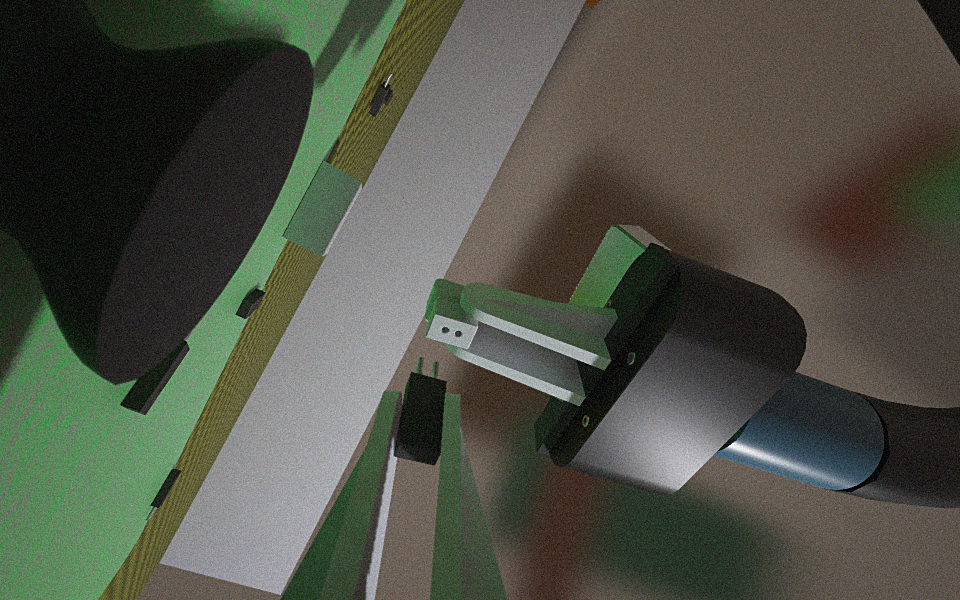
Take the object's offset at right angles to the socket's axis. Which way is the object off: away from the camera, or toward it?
toward
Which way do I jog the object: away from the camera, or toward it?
away
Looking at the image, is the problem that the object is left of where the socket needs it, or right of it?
It's left of it.
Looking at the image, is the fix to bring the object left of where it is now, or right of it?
The fix is to bring it right.
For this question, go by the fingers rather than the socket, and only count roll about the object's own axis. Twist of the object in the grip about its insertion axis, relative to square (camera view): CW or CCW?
CW
